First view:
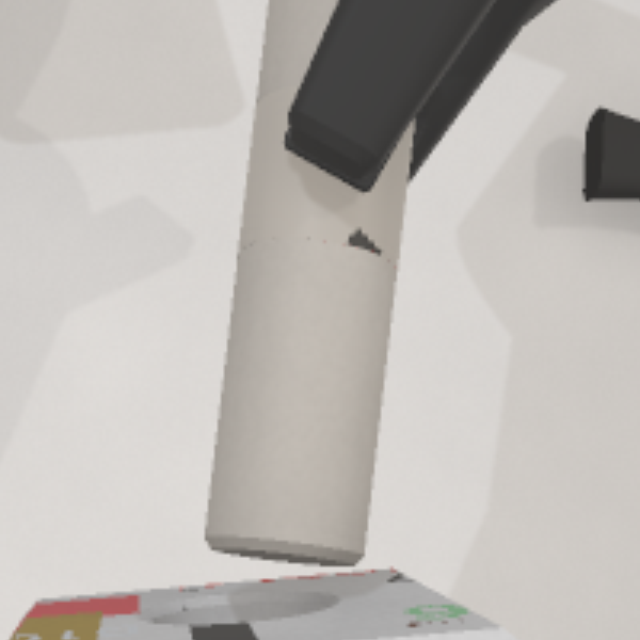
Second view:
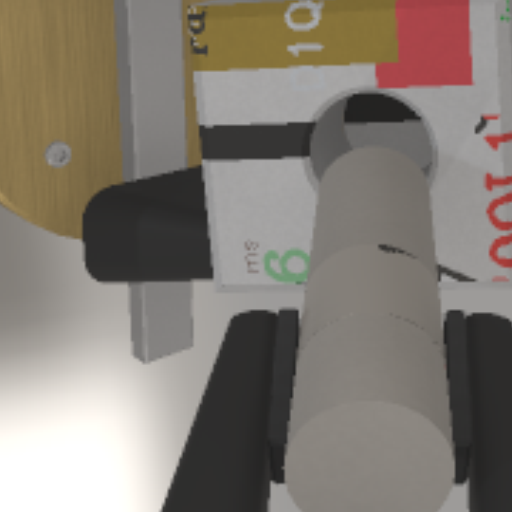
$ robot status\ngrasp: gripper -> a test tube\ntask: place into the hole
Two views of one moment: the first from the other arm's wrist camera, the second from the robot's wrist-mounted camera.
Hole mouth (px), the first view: x=238, y=606
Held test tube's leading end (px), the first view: x=282, y=557
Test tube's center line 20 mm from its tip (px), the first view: x=307, y=343
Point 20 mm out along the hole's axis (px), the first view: x=220, y=385
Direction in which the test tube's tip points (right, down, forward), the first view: [-0.12, 0.99, -0.03]
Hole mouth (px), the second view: x=369, y=155
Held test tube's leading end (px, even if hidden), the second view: x=374, y=194
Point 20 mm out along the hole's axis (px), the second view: x=340, y=191
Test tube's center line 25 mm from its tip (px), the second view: x=372, y=292
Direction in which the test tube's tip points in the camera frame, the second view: [-0.01, -0.38, 0.93]
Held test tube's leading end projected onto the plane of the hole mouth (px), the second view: x=379, y=187
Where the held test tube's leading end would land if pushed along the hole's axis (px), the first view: x=285, y=601
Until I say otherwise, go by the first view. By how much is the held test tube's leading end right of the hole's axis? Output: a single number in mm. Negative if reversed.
4
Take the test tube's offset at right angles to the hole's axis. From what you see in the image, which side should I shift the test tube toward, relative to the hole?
The left
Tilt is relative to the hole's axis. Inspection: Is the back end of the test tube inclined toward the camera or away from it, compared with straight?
The back end is inclined 10° away from the camera.
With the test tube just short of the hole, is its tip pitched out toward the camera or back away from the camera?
Out toward the camera
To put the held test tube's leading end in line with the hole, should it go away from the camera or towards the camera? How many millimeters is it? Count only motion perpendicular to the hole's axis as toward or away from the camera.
1 mm towards
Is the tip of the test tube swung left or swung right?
It's swung left.
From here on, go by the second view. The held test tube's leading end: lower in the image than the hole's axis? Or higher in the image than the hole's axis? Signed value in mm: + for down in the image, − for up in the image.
4
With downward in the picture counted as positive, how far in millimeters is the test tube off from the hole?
+4 mm
